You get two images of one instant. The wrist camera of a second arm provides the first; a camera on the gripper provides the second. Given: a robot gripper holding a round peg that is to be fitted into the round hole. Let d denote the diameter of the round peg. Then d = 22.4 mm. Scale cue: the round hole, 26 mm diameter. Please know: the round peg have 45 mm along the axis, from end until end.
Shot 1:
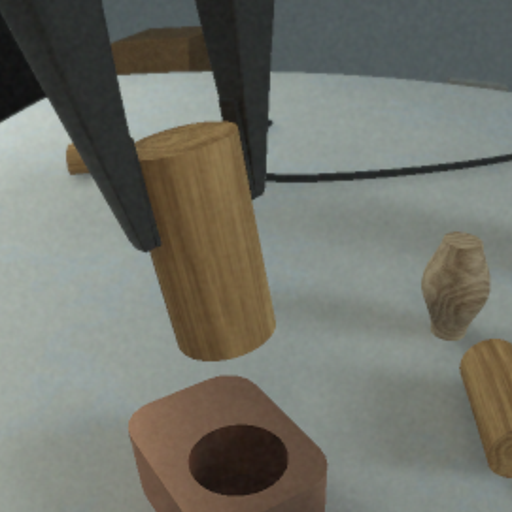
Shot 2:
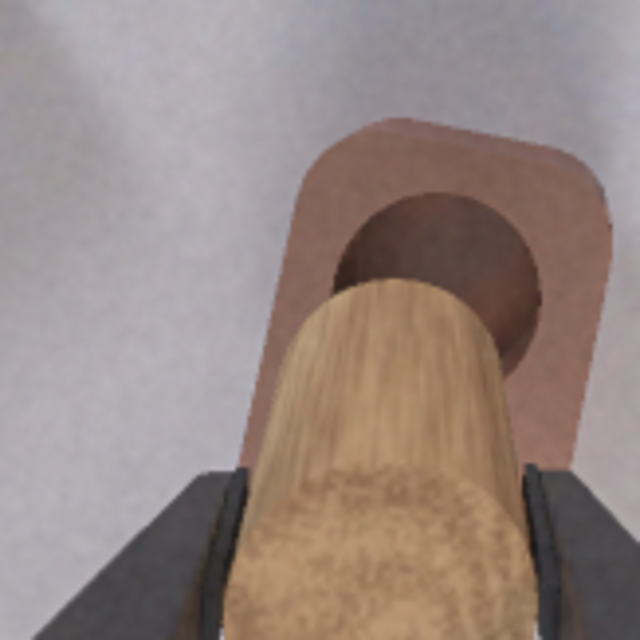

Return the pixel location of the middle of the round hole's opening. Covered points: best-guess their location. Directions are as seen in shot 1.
[238, 458]

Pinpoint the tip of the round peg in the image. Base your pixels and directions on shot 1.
[226, 331]

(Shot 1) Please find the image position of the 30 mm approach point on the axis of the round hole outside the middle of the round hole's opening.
[230, 365]

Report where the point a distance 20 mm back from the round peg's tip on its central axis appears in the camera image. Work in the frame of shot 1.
[206, 252]

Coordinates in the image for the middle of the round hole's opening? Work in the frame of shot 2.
[436, 298]

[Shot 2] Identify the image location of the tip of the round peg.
[391, 390]

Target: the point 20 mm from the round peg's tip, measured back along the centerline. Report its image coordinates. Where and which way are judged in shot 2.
[387, 472]

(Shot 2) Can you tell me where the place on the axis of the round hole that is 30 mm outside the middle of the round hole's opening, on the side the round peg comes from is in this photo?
[410, 351]

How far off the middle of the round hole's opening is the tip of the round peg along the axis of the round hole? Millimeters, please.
38 mm

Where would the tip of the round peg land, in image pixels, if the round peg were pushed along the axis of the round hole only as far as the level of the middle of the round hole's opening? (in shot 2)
[427, 316]

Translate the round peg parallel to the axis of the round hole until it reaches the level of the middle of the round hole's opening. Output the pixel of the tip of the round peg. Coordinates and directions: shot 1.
[235, 452]

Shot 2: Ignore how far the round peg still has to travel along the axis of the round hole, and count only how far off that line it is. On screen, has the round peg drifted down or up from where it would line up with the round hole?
Down

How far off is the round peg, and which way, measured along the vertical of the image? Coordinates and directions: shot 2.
2 mm toward the bottom

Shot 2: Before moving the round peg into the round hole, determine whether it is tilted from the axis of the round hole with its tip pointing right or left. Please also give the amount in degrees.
6° left

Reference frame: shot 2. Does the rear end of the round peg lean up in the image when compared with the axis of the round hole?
No
